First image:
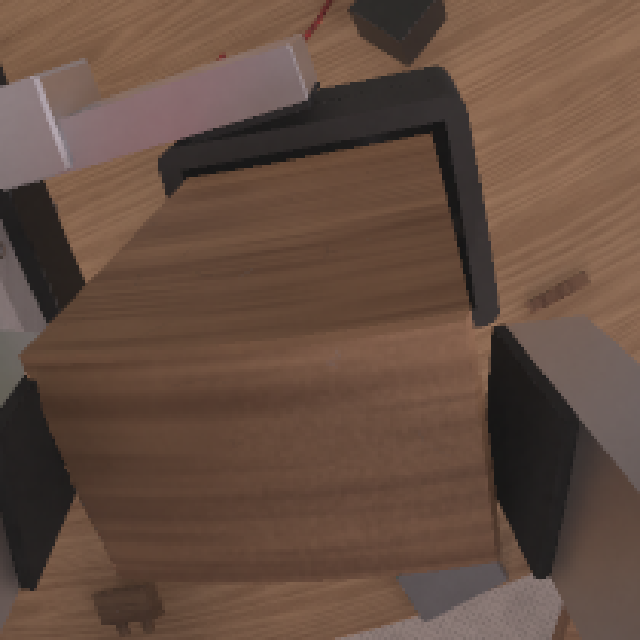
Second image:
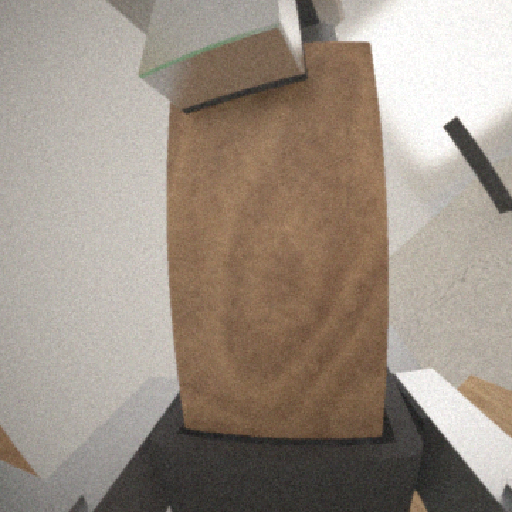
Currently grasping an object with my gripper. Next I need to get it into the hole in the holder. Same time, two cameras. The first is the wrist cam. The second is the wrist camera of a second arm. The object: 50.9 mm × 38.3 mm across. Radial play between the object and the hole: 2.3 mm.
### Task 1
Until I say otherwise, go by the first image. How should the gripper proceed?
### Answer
It's lined up and straight, so slide it straight in.
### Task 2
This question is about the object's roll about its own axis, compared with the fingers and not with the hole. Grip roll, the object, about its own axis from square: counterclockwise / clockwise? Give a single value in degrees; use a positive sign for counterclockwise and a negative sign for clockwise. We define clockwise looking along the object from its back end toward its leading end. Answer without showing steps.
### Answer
12
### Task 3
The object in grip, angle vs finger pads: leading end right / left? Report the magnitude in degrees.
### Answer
9 deg right
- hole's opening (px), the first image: (330, 243)
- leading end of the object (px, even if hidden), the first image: (325, 242)
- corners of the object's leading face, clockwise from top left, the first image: (192, 179), (427, 136), (456, 298), (234, 331)
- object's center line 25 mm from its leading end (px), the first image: (313, 296)
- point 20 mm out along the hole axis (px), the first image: (321, 285)
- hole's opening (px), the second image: (295, 384)
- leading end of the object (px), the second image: (292, 385)
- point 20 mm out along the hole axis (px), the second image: (293, 312)
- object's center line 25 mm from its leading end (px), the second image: (290, 292)
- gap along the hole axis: 0.2 mm
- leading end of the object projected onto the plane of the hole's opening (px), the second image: (292, 385)
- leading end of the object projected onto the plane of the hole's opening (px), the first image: (326, 242)
